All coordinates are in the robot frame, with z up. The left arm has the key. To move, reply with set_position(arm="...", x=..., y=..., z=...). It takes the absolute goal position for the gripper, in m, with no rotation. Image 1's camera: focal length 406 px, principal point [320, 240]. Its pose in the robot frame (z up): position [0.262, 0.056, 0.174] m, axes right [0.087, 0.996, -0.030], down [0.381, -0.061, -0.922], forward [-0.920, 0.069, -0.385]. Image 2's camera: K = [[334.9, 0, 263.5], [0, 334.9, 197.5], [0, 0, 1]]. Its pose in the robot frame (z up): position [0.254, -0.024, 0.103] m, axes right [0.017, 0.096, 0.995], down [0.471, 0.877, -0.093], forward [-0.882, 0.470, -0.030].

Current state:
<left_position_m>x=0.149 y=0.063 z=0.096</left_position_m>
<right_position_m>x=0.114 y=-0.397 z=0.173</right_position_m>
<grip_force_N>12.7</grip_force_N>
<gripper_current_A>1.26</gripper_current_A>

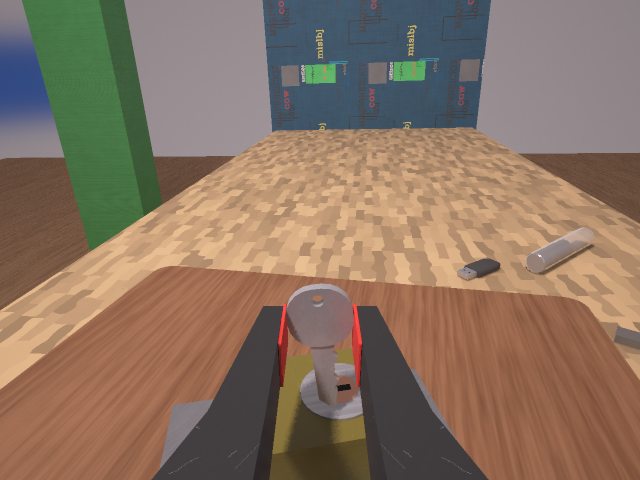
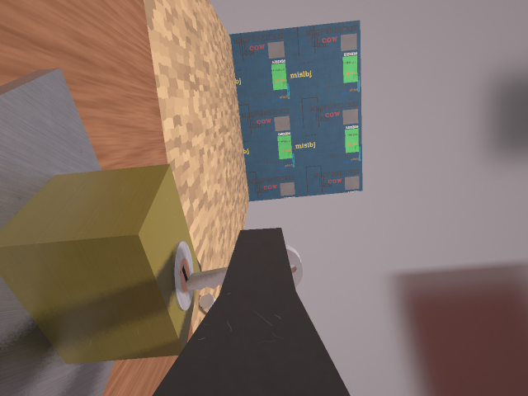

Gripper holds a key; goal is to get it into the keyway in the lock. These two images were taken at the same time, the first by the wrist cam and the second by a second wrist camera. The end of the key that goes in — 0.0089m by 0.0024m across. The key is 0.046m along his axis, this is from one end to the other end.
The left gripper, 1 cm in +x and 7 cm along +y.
set_position(arm="left", x=0.159, y=0.133, z=0.096)
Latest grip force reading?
12.7 N
